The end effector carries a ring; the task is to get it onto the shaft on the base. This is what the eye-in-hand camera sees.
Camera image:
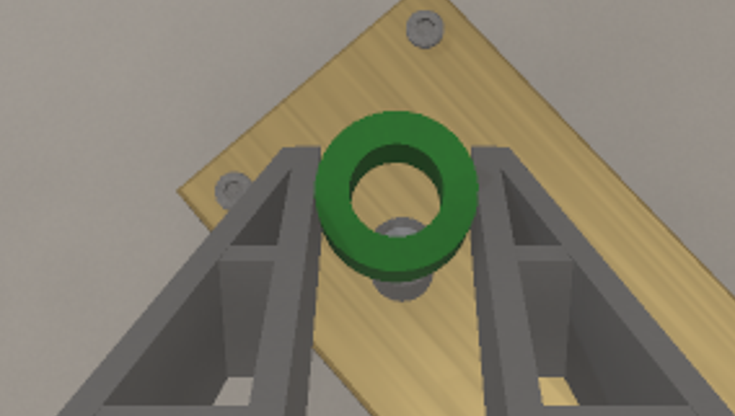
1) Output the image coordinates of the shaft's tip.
(402, 249)
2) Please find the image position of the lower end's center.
(395, 206)
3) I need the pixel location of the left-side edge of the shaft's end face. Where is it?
(379, 249)
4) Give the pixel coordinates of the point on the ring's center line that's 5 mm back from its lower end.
(396, 197)
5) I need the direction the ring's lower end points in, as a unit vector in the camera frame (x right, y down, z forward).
[-0.01, 0.24, 0.97]
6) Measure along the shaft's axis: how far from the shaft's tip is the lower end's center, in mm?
Unclear from nearly end-on: roughly 0 to 12 mm. A side view would help.
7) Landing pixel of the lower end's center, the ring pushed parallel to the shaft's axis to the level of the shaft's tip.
(395, 218)
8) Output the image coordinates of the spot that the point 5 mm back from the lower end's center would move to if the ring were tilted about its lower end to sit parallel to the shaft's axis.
(395, 197)
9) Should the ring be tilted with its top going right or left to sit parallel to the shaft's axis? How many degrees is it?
left, 1 degree
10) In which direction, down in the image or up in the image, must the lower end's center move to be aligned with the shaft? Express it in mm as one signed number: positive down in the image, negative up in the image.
4
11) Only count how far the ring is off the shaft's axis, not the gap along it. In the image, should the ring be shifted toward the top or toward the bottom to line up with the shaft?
Toward the bottom
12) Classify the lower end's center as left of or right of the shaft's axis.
left
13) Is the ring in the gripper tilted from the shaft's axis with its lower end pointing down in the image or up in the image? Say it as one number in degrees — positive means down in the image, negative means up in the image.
0
